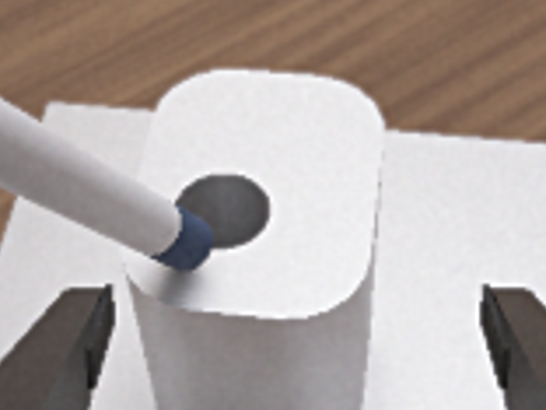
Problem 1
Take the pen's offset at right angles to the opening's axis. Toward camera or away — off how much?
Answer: 7.0 mm toward the camera.
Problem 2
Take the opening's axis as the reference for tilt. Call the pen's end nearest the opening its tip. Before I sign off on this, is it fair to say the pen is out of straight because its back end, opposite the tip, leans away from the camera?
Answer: No
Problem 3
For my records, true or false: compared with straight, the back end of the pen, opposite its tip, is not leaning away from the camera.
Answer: True
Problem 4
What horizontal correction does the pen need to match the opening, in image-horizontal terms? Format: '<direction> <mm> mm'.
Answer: right 4.9 mm
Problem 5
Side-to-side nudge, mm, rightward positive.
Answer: 4.9 mm
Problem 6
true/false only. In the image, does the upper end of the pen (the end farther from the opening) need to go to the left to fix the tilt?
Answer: false
